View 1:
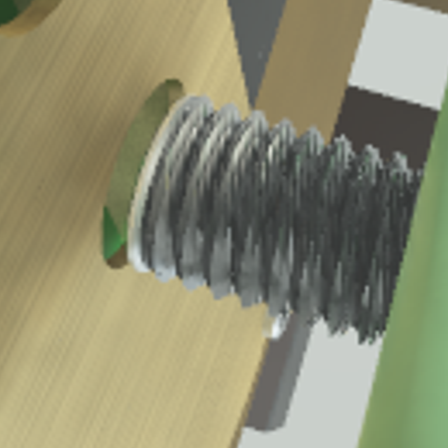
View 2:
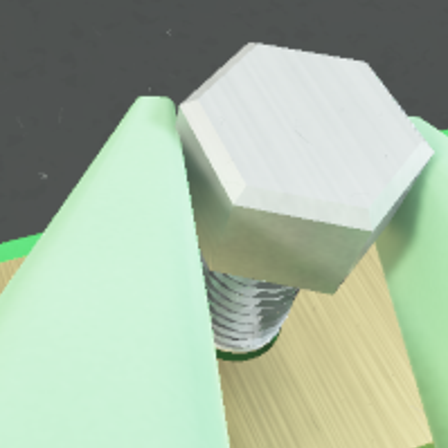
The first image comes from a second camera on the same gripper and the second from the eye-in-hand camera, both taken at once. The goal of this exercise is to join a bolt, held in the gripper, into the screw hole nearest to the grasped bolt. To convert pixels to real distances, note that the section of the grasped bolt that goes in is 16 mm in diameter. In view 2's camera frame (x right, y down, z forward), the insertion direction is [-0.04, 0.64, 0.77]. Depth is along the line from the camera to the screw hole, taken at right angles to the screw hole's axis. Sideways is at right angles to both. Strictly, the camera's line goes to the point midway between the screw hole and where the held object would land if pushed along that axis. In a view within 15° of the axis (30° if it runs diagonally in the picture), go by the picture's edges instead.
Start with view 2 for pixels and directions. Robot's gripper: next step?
It's lined up and straight, so push it straight in.
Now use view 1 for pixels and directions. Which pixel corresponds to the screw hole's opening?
x=146, y=172
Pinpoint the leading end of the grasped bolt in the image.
x=163, y=180
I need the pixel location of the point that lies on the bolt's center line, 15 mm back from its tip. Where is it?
x=326, y=230
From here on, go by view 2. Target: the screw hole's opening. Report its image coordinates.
x=228, y=310
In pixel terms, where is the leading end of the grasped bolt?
x=230, y=307
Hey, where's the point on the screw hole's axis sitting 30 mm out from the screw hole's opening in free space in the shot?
x=273, y=203
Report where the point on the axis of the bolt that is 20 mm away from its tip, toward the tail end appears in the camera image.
x=258, y=239
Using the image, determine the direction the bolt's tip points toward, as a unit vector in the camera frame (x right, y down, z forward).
[-0.04, 0.64, 0.77]
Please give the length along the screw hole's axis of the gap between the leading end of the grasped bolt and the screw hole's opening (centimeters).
0.17
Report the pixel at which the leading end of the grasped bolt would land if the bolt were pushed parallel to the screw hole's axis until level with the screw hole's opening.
x=228, y=312
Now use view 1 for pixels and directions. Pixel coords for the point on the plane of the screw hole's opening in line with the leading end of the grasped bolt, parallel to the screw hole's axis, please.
x=145, y=174
